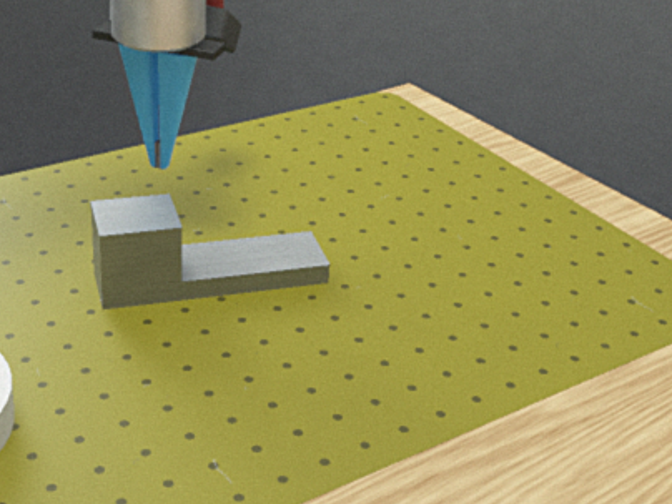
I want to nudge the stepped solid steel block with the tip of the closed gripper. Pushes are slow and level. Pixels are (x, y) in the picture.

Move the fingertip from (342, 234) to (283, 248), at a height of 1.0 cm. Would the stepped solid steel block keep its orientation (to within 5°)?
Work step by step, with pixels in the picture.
In the picture, it goes mostly left.
The center of mass is at (176, 255). Projected to the push's height, it's at (176, 269).
The push's line passes through the center of mass.
Pushing left, through the center of mass, slides it with almost no turn.
Answer: Yes.
